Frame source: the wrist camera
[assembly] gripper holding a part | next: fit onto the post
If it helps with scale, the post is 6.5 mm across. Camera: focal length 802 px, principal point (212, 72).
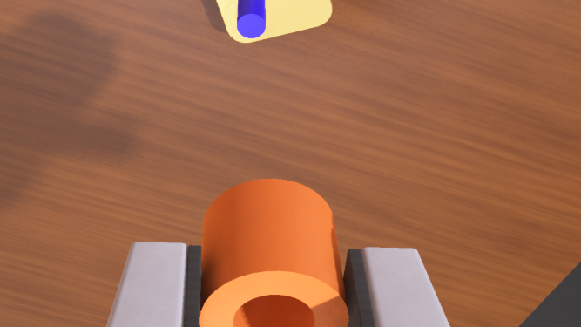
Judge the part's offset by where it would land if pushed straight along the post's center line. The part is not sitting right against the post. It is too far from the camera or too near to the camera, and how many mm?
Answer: Too far from the camera, by 0.8 mm.

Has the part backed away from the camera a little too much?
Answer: Yes

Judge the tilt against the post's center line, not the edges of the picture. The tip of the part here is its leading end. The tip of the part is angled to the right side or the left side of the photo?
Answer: It is angled to the left side.

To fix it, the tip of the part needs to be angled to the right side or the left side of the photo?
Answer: It needs to be angled to the right side.

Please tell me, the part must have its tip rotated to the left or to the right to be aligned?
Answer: To the right.

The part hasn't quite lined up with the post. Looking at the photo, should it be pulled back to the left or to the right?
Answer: It should be pulled back to the left.

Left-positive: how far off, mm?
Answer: -3.1 mm
